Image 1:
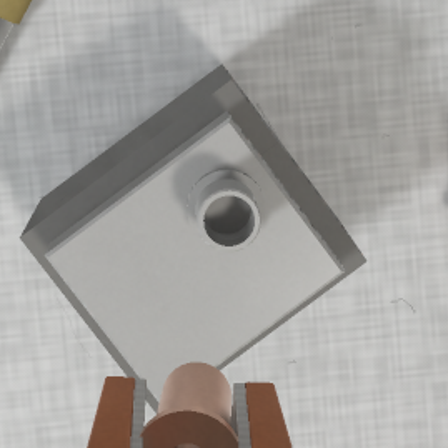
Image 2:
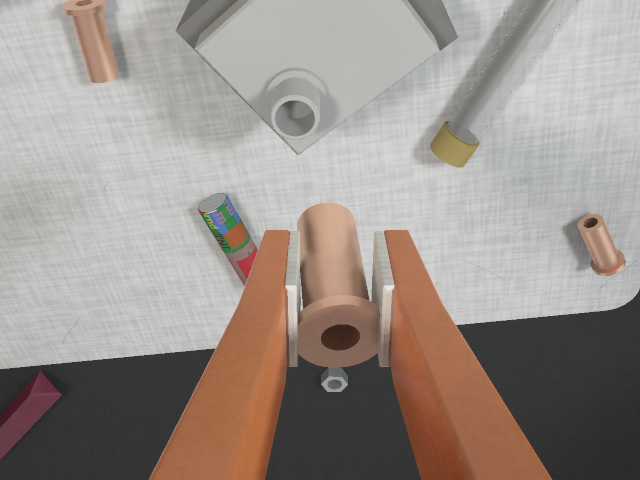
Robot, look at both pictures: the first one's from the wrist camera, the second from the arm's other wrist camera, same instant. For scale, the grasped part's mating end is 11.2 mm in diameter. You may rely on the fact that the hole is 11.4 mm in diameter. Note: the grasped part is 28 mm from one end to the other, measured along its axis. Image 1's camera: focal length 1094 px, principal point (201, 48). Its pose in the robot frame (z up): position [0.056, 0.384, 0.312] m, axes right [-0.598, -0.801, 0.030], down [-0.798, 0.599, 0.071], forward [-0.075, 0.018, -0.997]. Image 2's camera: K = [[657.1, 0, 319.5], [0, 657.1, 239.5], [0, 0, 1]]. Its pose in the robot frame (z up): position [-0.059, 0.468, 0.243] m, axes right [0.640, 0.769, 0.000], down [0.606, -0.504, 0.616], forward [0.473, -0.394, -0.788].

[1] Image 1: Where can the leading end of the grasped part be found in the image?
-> (196, 396)
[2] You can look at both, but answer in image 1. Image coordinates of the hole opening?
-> (229, 221)
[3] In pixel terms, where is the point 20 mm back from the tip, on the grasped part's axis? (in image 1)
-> (190, 444)
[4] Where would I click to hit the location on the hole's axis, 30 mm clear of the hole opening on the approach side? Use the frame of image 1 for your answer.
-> (237, 256)
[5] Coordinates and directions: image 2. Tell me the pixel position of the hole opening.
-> (294, 118)
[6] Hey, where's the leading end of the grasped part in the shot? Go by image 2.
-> (326, 225)
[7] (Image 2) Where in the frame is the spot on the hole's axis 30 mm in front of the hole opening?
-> (291, 175)
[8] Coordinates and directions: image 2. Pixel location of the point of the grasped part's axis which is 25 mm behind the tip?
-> (338, 324)
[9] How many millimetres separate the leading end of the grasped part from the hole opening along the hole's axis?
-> 68.3 mm
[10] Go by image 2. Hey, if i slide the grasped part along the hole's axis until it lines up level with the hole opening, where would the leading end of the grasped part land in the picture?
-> (324, 75)
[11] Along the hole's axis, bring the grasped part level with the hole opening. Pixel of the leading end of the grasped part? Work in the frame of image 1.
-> (188, 276)
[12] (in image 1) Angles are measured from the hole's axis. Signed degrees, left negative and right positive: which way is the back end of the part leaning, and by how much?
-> -4°
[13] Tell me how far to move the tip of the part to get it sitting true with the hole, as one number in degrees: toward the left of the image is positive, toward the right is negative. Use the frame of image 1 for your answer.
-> 4°
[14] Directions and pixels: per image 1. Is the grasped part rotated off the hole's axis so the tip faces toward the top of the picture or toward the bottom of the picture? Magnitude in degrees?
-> down, 3°
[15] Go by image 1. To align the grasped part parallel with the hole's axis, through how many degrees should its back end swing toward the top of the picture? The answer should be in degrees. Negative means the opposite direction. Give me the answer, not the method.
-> -3
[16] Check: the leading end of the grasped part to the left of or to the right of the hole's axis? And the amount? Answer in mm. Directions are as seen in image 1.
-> left, 9.0 mm
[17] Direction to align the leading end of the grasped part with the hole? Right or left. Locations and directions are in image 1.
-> right
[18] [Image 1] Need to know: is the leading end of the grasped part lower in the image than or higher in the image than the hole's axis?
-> lower
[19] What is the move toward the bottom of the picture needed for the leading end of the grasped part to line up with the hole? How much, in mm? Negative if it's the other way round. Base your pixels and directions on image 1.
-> -12.5
